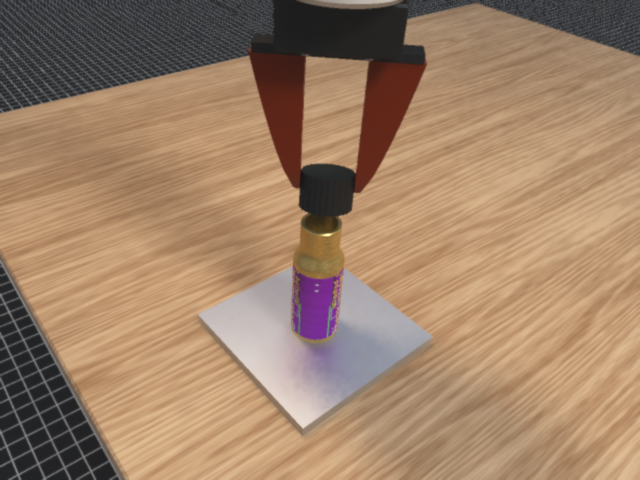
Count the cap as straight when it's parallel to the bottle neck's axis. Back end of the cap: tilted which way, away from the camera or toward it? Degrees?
Away from the camera, 15°

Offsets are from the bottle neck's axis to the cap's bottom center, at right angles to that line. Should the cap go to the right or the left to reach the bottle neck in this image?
The left

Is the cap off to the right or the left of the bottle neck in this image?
The right
